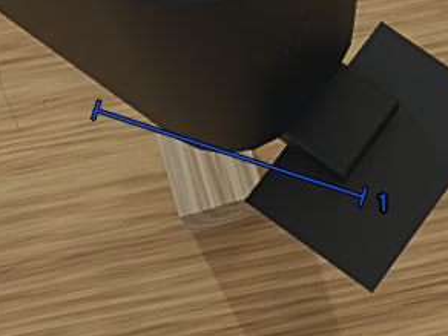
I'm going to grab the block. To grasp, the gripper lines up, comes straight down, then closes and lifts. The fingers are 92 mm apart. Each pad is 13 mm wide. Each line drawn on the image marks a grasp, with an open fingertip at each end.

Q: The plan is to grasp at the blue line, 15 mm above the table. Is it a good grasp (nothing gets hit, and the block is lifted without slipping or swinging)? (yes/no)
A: yes
